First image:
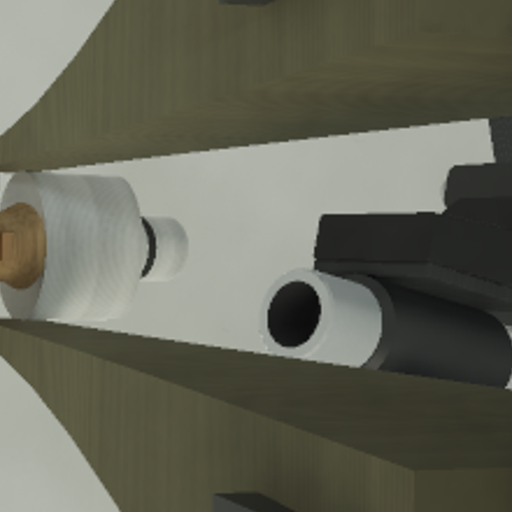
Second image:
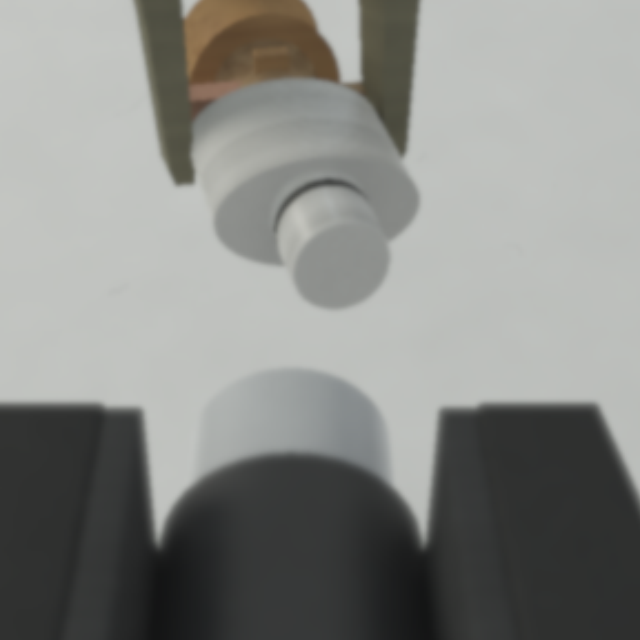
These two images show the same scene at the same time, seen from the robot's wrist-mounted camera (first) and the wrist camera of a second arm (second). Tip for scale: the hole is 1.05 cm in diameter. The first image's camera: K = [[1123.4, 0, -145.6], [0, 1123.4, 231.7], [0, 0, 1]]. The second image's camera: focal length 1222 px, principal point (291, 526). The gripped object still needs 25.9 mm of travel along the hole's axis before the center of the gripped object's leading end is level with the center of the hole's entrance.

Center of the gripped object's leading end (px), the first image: (166, 248)
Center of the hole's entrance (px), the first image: (293, 314)
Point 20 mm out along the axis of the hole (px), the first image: (193, 287)
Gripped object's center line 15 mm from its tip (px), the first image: (84, 246)
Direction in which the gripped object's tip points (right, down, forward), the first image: [0.89, 0.02, 0.46]
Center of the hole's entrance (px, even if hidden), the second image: (291, 446)
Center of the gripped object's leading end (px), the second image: (341, 268)
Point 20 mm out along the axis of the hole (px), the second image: (291, 301)
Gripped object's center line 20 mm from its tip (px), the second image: (294, 160)
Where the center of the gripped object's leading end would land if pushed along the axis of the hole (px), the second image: (352, 448)
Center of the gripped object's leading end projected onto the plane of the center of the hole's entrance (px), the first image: (297, 285)
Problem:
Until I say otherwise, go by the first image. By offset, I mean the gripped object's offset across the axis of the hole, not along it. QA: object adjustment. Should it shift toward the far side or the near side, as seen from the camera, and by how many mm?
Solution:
Near side, 1 mm
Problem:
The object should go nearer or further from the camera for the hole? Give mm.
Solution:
Nearer, 1 mm.
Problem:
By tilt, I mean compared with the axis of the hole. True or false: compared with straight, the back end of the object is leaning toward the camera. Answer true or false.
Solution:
true
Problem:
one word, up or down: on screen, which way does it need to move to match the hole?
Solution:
down
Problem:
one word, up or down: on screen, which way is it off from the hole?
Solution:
up
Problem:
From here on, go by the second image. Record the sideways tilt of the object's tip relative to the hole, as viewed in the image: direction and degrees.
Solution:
Right, 12°
